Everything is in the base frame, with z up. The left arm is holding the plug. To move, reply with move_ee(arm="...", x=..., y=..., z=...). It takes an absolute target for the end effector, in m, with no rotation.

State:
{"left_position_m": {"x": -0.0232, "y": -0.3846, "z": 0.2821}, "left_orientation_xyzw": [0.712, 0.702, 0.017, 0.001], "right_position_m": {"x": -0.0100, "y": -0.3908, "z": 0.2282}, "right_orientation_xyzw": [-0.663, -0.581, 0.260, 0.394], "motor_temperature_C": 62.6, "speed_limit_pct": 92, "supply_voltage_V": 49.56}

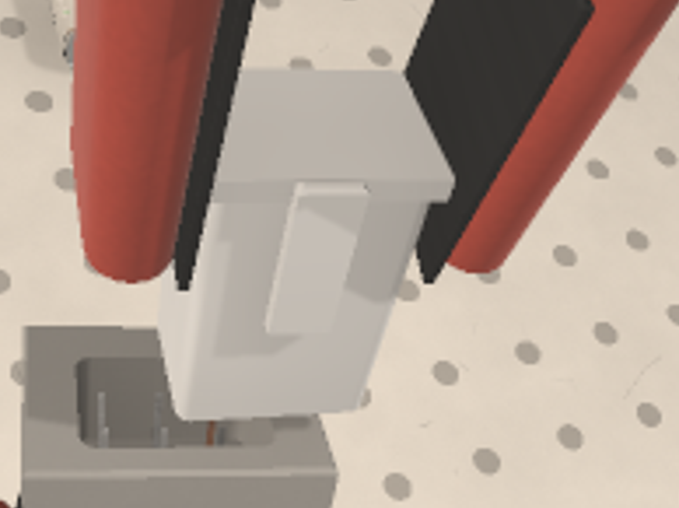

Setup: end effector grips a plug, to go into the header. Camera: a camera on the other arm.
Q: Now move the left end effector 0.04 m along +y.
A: move_ee(arm="left", x=-0.0232, y=-0.3446, z=0.2821)
